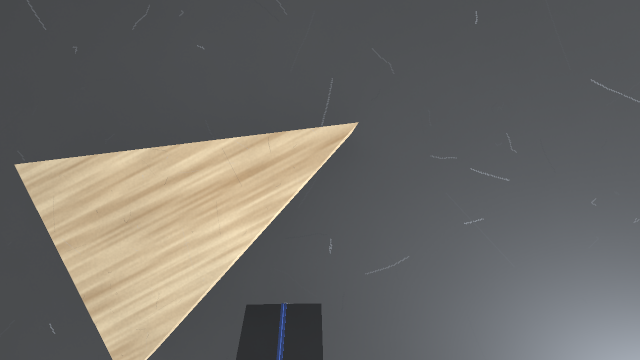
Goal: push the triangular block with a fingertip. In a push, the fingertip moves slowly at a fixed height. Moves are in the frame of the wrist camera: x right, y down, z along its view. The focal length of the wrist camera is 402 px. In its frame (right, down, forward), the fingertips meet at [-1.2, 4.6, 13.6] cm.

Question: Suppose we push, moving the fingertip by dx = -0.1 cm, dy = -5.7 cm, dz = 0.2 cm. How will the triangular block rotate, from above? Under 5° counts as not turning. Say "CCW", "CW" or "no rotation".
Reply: CCW

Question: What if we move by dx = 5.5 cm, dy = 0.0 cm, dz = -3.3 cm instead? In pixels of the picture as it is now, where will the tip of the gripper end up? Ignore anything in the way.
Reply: [486, 359]
